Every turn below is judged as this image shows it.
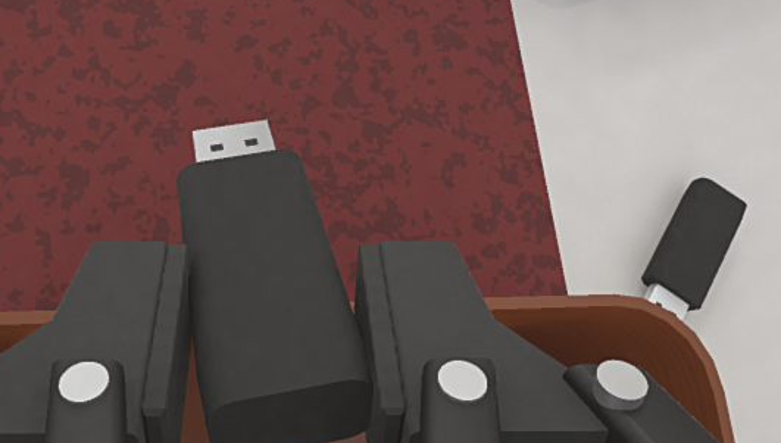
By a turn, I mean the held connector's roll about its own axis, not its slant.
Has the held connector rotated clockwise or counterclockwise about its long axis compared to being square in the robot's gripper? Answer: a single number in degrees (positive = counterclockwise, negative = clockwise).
+4
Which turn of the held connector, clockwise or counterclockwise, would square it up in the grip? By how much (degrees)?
4° clockwise
